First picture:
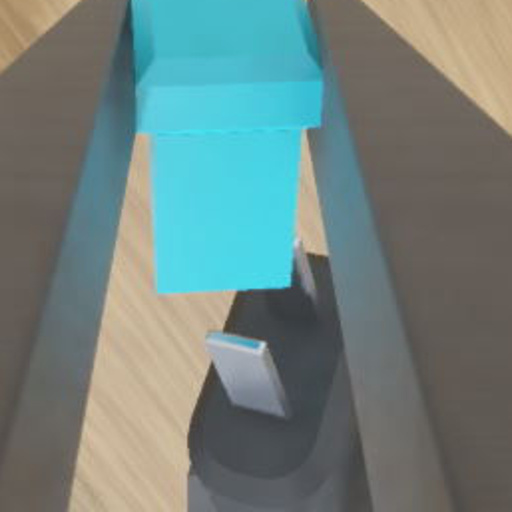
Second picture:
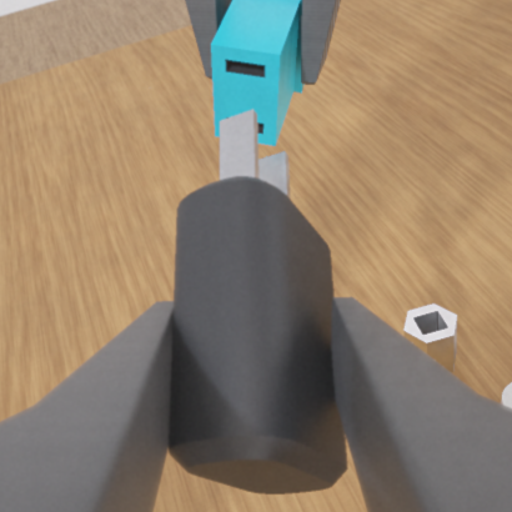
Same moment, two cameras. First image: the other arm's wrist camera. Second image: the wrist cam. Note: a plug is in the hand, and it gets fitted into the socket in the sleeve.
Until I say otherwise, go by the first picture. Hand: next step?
Tilt the plug's rear end 12.4° left and 14.3° closer to the camera, pivoting on its tip. Turn it 26.2° clockwise, as seen from its rear end. Move the plug 4.4 mm left and 0.6 mm closer to the camera. Then push it straight in.

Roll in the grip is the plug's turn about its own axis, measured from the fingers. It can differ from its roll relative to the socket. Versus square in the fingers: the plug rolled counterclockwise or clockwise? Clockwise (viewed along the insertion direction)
counterclockwise
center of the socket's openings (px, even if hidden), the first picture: (213, 214)
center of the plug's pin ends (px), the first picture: (253, 285)
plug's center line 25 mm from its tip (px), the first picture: (290, 388)
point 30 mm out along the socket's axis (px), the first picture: (208, 408)
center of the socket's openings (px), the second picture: (245, 98)
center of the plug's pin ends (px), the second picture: (255, 137)
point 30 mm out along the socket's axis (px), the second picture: (200, 210)
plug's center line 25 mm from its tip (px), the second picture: (258, 262)
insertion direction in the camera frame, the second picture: [0.22, -0.77, 0.60]
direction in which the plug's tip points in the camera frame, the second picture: [-0.02, -0.90, 0.44]
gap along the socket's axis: 10.4 mm
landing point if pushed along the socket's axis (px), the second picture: (268, 102)
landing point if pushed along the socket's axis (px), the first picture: (257, 212)

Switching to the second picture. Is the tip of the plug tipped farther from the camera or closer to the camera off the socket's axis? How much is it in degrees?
8.0° closer

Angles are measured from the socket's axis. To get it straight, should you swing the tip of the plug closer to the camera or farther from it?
farther
